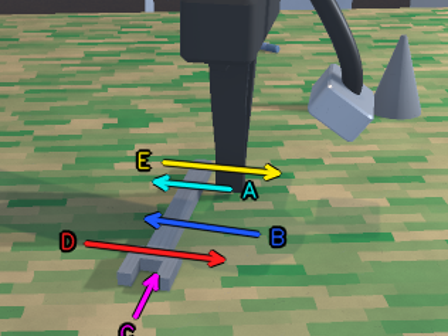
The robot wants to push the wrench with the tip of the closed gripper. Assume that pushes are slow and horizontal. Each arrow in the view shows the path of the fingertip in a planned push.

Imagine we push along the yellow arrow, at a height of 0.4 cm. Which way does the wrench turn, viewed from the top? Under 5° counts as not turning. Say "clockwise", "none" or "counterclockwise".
clockwise
